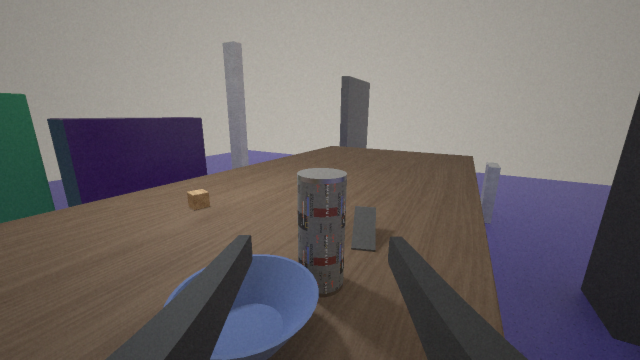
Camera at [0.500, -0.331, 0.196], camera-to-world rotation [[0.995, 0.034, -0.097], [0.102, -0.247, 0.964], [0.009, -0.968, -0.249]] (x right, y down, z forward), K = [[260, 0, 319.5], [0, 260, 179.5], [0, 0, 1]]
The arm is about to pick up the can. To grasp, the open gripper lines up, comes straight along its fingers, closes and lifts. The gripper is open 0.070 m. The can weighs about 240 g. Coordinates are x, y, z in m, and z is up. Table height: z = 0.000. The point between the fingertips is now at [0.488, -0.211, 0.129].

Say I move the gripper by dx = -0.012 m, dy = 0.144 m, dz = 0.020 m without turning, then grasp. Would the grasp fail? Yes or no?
Yes

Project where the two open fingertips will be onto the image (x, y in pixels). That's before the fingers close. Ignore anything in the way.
[288, 159] and [356, 160]

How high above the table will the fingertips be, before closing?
0.149 m
